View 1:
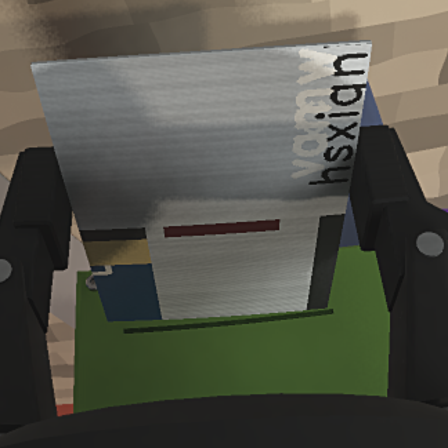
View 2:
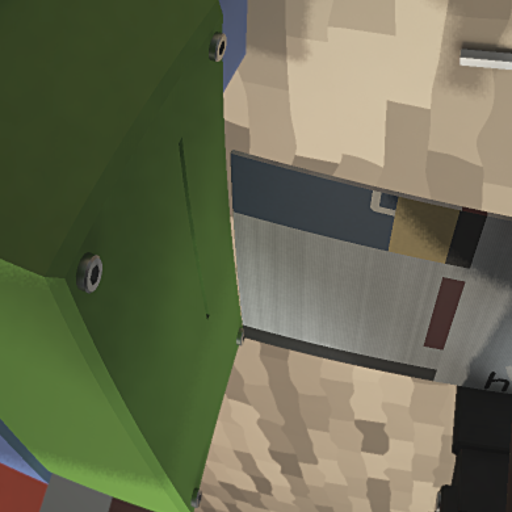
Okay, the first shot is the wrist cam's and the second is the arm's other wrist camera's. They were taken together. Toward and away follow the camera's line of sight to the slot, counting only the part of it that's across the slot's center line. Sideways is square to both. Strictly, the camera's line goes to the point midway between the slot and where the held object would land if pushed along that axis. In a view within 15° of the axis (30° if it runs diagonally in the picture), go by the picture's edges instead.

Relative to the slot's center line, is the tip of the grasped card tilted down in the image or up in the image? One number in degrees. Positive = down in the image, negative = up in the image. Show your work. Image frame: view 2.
Tip at (236, 258)
50 mm back along its center line: (507, 320)
If it were straight, that would be at (507, 320)
The difference has a component of 0.0 px down in the image
At about 5.4 px/mm, that's 0.0 / 5.4 = 0.0 mm
Its rear end leans asin(0.0 / 50) = 0° that way
=> 0
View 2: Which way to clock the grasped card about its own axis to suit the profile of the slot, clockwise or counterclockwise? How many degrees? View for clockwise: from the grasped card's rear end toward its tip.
2° counterclockwise
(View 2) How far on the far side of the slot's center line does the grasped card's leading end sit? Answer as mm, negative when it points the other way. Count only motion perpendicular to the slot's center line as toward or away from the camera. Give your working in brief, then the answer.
View 2: tip at (236, 258), slot at (194, 243)
View 1: tip at (217, 315), slot at (228, 322)
Let g be the gap along the axis, d the offset away from view 2's camera, and s the offset downward in view 2
s ≈ 0.6 mm
In view 2 it looks 8.1 mm out along the axis: 0.96 g + 0.28 d = 8.1
In view 1 it looks -2.8 mm across the axis (right is positive): 0.8 d + 0.6 s = -2.8
Solving: g = 9.6 mm, d = -3.9 mm
=> -3.9
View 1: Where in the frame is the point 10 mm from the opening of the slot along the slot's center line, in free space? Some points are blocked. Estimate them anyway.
(228, 304)
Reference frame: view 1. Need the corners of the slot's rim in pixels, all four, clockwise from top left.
(126, 328), (329, 309), (330, 314), (126, 333)
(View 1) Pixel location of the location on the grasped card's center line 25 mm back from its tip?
(214, 262)
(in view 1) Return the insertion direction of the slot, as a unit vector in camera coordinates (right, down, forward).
[0.08, 0.74, 0.67]
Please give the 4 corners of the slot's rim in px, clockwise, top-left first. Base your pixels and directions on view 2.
(182, 140), (209, 312), (207, 318), (178, 146)
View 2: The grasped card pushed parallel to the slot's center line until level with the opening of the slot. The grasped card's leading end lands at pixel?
(188, 244)
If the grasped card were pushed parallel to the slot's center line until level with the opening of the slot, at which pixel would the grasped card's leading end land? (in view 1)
(218, 332)
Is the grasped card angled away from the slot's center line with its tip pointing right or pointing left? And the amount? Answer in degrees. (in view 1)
0°
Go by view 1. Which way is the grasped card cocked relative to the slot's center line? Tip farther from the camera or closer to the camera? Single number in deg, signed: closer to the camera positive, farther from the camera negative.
0
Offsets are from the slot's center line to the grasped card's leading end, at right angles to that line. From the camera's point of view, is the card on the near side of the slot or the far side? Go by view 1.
The near side.
